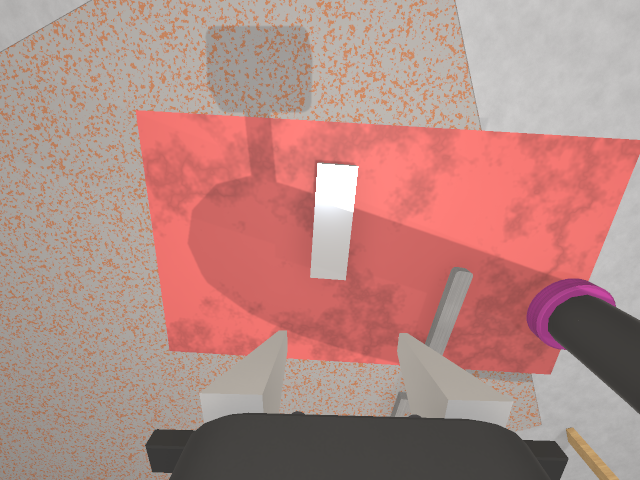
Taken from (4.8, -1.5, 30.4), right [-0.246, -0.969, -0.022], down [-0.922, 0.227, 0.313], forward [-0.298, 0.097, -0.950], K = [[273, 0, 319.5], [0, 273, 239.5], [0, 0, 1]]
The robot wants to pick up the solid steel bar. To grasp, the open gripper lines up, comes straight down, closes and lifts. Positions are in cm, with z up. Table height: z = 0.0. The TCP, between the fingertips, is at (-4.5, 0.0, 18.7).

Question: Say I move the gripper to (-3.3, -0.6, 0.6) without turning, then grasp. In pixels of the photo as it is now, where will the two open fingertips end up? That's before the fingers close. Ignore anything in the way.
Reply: (311, 225) and (361, 226)

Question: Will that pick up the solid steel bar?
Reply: Yes.
